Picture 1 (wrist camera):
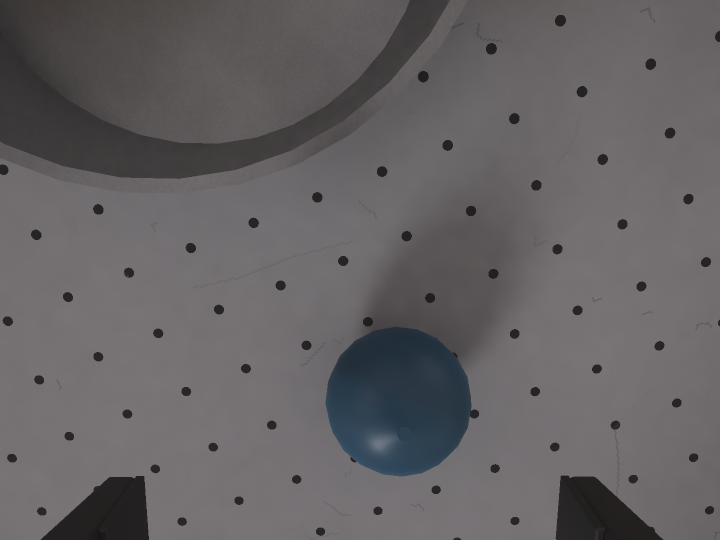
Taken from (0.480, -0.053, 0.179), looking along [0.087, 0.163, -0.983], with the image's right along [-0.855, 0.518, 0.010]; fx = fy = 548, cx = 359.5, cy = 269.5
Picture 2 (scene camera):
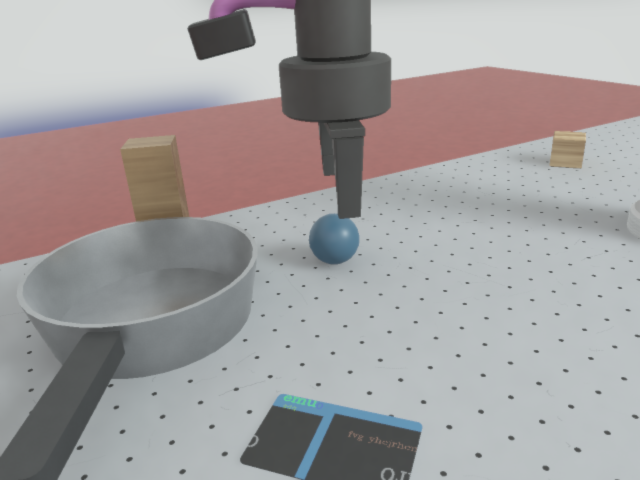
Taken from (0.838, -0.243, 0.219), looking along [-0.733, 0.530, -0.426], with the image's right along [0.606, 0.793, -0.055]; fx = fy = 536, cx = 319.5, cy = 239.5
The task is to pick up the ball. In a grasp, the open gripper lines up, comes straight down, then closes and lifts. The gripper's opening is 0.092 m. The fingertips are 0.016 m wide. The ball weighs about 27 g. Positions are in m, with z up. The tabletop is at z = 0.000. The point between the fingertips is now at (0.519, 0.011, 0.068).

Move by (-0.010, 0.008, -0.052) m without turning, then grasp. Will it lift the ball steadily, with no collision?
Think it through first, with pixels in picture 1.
Open fingertips: (248, 410) and (536, 410)
Their height above the table: 0.016 m
Way in: clear.
The fingers overlap it by 0.028 m from their tips.
Width at the pads: 0.043 m
Once gripped, the pads press on it head-on.
Weight: about 27 g
Center of mass: (397, 399), 0.007 m horizontally from the middle of where it's gripped
The pads can hold that.
Answer: Yes
